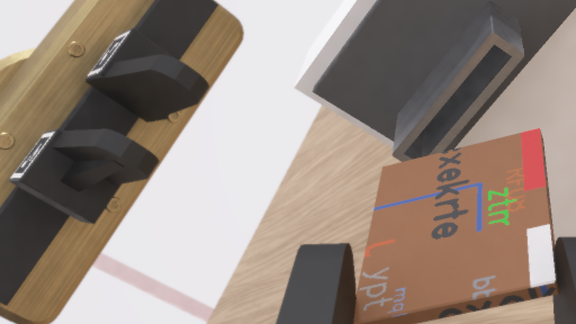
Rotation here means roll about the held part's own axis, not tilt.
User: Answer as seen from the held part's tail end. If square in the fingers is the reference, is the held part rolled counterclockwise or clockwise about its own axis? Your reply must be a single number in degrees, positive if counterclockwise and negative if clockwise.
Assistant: +17

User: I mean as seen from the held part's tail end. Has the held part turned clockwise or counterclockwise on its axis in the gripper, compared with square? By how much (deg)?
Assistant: 17 degrees counterclockwise

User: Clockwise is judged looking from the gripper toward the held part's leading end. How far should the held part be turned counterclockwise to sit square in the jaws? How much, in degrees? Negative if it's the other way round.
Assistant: -17

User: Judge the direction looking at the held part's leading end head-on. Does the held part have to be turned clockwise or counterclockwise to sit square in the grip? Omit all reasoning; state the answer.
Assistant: counterclockwise
